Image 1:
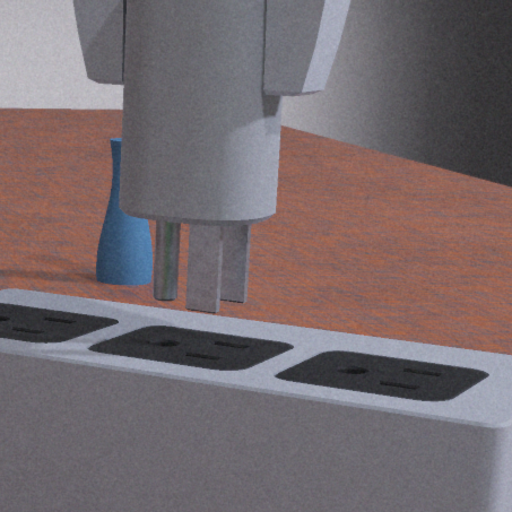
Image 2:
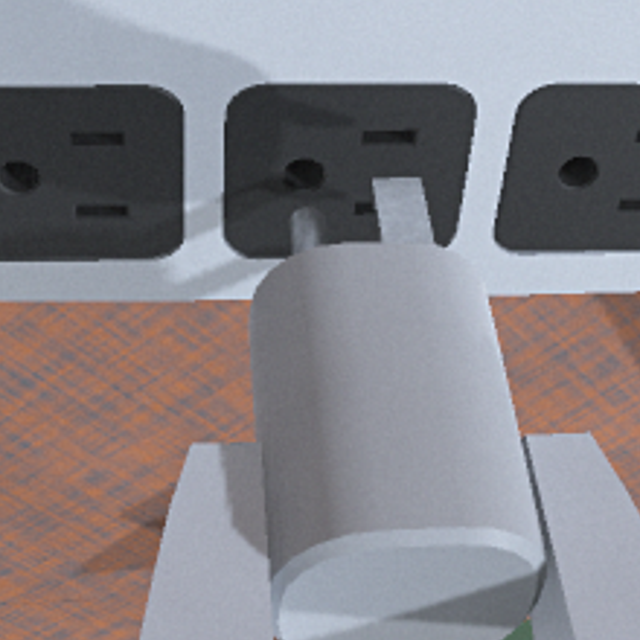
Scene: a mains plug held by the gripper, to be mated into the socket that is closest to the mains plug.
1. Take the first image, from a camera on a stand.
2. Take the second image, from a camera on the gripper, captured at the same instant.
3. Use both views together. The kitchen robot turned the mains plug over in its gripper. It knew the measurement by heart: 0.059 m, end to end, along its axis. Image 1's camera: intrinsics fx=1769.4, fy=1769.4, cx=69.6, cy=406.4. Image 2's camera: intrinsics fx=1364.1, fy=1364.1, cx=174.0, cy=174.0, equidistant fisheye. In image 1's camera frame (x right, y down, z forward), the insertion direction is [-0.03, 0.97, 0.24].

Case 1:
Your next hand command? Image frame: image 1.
It's lined up and straight, so slide it straight in.
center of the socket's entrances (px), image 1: [191, 346]
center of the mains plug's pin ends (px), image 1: [192, 303]
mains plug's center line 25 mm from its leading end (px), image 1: [198, 172]
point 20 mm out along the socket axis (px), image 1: [196, 244]
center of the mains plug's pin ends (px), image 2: [351, 217]
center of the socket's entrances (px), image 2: [346, 175]
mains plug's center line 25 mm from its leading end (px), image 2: [373, 360]
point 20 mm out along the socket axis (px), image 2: [362, 279]
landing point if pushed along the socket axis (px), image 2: [345, 175]
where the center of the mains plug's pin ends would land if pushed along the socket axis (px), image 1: [190, 346]
